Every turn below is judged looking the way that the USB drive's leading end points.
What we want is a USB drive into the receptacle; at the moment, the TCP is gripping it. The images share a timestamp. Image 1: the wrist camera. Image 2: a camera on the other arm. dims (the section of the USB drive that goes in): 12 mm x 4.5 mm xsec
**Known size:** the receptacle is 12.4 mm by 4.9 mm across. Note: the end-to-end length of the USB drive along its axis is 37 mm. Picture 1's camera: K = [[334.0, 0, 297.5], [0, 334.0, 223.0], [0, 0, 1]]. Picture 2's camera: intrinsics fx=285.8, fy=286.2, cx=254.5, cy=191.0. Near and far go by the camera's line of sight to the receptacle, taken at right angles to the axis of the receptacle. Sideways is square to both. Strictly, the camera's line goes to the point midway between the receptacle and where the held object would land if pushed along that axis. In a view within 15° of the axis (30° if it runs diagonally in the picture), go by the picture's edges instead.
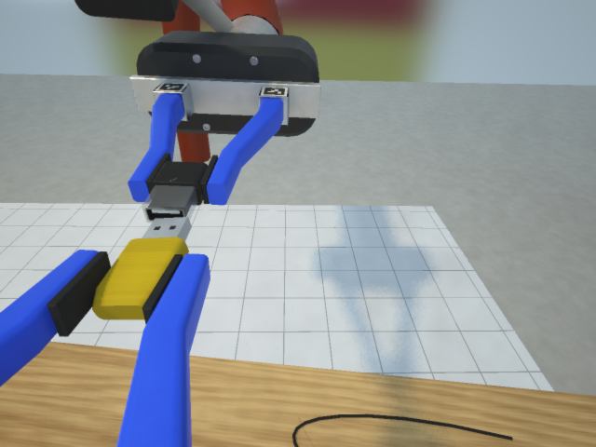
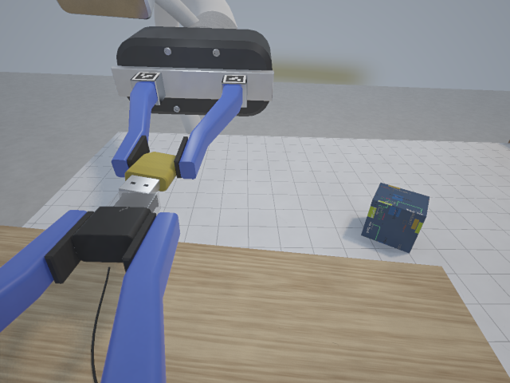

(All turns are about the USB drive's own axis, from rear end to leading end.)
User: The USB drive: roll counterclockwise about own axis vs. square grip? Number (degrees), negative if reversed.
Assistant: 8
